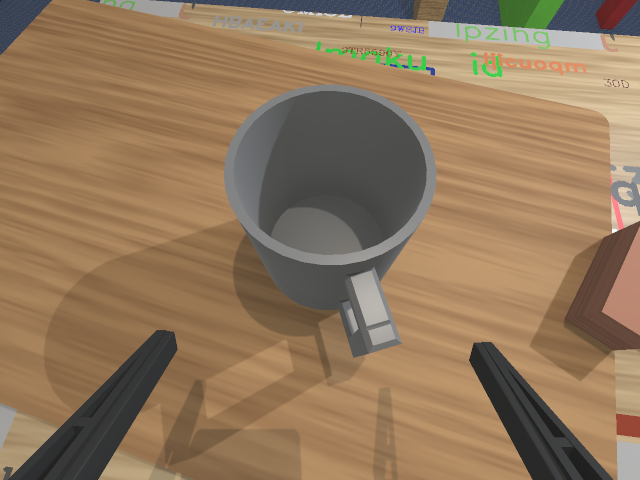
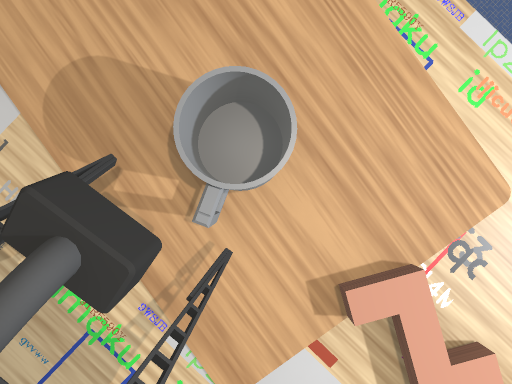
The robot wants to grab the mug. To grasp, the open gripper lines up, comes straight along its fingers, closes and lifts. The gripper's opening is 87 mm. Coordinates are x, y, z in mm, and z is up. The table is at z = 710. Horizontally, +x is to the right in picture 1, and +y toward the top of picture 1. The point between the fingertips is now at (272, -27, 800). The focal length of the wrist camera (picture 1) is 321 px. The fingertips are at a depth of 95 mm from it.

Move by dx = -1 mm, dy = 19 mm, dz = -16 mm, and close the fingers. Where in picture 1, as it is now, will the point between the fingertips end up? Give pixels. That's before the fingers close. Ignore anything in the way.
(318, 292)

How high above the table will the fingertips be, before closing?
73 mm

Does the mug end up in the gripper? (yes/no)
yes

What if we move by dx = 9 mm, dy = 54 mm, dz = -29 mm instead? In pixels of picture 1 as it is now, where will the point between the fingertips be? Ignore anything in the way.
(343, 220)

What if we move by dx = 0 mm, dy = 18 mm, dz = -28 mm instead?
(322, 302)

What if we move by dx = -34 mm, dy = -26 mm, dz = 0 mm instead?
(195, 445)

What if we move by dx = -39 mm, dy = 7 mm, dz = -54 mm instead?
(236, 335)

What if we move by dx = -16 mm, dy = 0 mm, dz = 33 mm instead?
(243, 335)

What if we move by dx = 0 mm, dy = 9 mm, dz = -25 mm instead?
(322, 323)

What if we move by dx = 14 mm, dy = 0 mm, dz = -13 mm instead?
(365, 347)

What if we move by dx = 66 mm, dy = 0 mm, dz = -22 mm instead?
(506, 349)
